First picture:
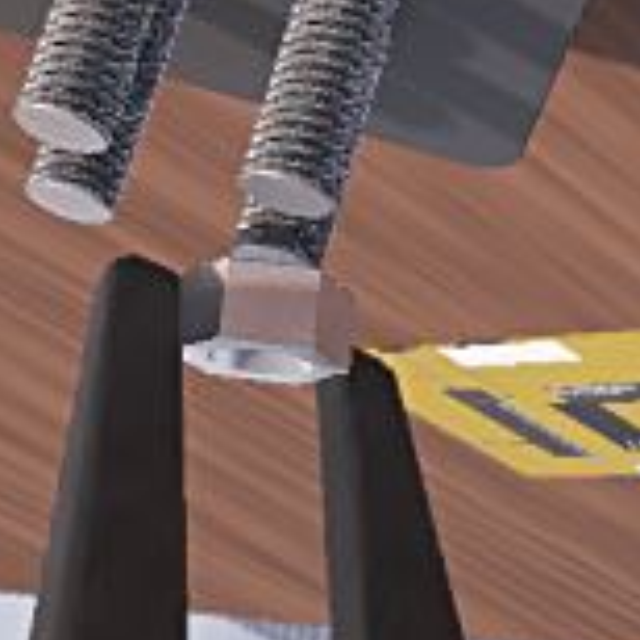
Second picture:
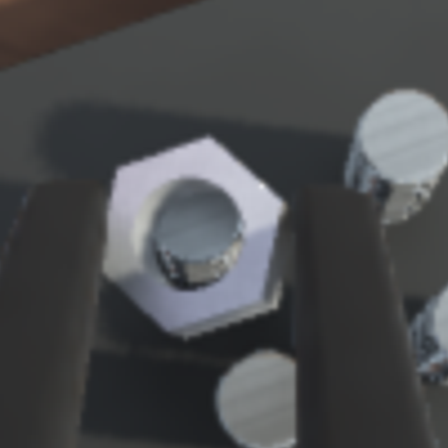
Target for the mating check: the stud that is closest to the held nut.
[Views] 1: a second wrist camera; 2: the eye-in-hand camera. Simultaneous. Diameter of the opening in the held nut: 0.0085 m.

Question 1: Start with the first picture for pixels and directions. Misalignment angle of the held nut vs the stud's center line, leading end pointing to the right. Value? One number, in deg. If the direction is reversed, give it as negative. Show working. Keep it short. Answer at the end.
Leading end at [268, 281]
10 mm back along its center line: [254, 400]
If it were straight, that would be at [233, 394]
The difference has a component of 22.0 px to the right
At about 12.43 px/mm, that's 22.0 / 12.43 = 1.8 mm
Its rear end leans asin(1.8 / 10) = 10° that way, so its leading end points to the left
Final answer: -10

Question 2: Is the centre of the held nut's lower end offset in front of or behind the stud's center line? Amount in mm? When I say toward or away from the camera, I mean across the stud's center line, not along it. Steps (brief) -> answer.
Leading end at [268, 281], stud at [274, 264]
Gap along the axis ≈ 2.7 mm
Pushed straight on, it lands at [277, 251]
Its miss has a component of 12.6 px toward the viewer
Scale that way ≈ 3.96 px/mm
Offset = 12.6 / 3.96 = 3.2 mm
Final answer: 3.2 mm in front
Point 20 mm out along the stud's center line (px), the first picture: [205, 488]
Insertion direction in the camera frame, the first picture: [0.26, -0.90, 0.34]
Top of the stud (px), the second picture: [195, 211]
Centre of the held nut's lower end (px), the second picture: [207, 245]
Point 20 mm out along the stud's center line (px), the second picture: [185, 168]
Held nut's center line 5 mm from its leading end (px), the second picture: [193, 236]
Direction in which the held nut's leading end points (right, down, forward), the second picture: [0.05, 0.25, 0.97]
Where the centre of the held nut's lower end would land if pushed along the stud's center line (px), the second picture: [208, 249]

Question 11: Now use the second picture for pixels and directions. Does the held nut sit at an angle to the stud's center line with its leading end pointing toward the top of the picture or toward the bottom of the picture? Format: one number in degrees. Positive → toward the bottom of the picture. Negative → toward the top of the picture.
-1
